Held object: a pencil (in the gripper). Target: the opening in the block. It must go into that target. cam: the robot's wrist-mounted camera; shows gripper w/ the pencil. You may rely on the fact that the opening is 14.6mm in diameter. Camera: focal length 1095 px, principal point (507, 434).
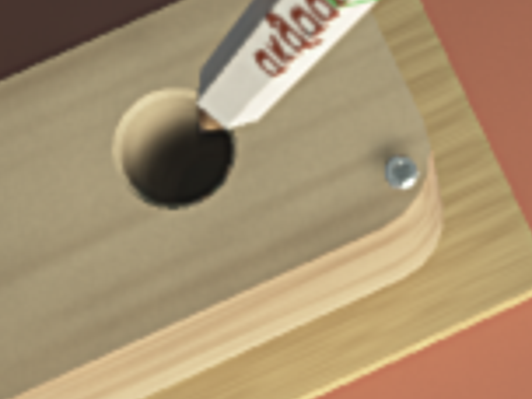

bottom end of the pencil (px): (201, 127)
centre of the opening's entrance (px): (174, 148)
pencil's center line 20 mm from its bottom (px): (251, 69)
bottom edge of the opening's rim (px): (173, 203)
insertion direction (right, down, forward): [0.00, 0.09, 1.00]
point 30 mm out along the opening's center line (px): (84, 46)
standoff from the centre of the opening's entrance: 10 mm
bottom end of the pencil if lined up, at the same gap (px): (148, 119)
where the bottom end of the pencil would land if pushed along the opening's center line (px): (223, 156)
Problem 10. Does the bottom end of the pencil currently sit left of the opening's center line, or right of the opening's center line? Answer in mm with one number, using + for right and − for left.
+6
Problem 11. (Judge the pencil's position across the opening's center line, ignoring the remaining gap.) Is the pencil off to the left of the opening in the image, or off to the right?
It's off to the right.
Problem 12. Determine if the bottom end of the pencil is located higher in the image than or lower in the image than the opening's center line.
lower
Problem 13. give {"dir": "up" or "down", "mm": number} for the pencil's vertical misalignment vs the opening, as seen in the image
{"dir": "down", "mm": 1}
